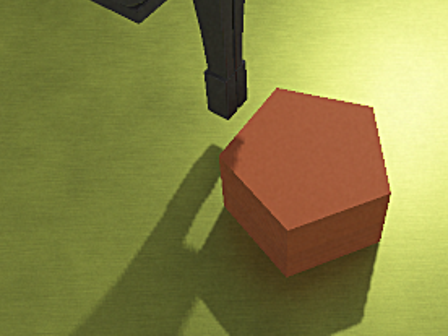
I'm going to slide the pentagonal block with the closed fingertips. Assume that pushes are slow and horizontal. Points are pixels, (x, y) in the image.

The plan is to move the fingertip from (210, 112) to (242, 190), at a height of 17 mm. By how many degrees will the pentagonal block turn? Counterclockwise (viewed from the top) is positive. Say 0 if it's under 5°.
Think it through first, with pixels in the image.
In the image, it goes mostly down.
The center of mass is at (307, 177).
The push's line passes left of the center of mass.
Pushing down, left of the center of mass, turns it counterclockwise.
Answer: 20
